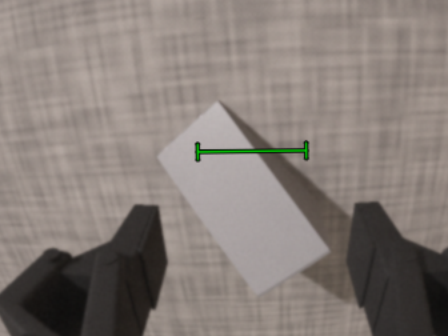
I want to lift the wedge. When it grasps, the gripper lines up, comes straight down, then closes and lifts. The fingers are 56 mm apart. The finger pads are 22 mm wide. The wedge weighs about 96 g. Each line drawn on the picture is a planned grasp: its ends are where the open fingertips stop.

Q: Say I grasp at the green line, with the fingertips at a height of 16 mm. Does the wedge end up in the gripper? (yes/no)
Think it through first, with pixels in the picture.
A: Open fingertips: (197, 151) and (306, 150)
Way in: clear.
The fingers overlap it by 10 mm from their tips.
They meet a corner or a slope.
That's too steep for friction to hold.
Answer: no
